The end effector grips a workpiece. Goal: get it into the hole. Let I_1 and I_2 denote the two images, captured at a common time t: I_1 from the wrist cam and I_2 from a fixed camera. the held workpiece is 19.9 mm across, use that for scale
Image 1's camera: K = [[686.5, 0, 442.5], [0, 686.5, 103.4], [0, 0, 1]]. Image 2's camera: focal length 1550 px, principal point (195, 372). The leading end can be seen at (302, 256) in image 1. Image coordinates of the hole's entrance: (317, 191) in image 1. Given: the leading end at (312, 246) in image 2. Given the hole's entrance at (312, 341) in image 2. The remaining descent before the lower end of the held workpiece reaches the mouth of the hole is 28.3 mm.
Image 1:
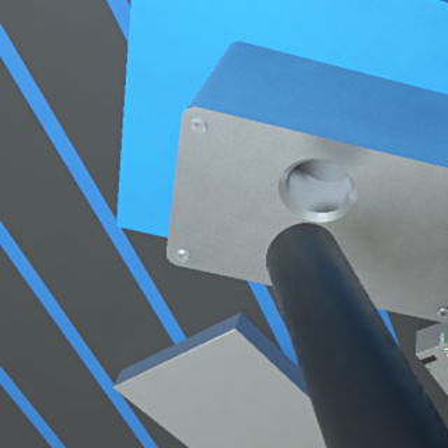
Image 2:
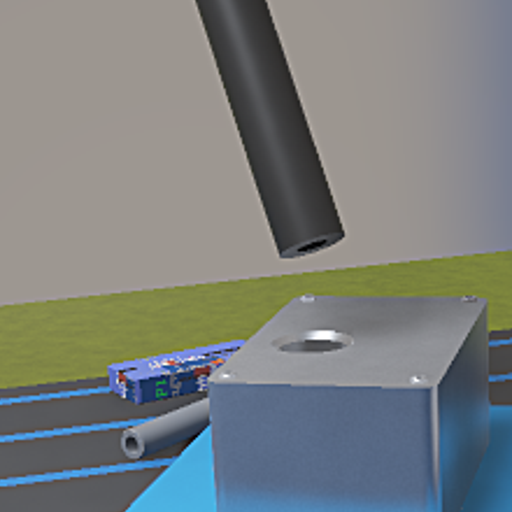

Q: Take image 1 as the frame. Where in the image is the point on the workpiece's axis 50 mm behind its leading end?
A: (348, 355)
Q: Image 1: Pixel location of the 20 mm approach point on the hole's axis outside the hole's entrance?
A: (305, 233)
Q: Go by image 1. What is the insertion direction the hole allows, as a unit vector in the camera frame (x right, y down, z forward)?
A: [0.01, -0.49, 0.87]
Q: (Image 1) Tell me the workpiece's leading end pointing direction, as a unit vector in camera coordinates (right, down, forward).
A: [-0.37, -0.21, 0.90]
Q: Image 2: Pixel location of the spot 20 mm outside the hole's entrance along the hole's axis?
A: (309, 274)
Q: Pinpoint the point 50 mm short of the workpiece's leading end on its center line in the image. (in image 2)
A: (259, 86)
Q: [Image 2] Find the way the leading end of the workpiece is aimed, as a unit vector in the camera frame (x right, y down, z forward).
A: [0.30, 0.94, -0.15]
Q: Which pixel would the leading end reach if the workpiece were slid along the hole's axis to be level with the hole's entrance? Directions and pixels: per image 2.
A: (316, 341)
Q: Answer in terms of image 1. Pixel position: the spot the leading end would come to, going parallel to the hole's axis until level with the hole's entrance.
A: (320, 194)
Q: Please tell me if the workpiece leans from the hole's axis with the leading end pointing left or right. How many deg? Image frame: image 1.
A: Left, 16.9°
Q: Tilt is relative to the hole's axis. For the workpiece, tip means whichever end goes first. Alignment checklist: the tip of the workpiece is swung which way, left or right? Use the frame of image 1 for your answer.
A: left
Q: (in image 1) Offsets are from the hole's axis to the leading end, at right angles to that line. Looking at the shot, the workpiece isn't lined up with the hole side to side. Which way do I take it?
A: Left
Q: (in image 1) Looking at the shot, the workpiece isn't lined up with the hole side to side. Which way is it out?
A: Right
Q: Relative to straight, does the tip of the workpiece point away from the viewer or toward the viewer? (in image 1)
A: away
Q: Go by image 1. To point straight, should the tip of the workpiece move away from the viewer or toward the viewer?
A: toward
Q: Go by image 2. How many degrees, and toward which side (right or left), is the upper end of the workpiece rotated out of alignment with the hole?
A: 15.3° to the left
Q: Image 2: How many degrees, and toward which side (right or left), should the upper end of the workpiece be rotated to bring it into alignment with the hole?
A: 15.3° to the right
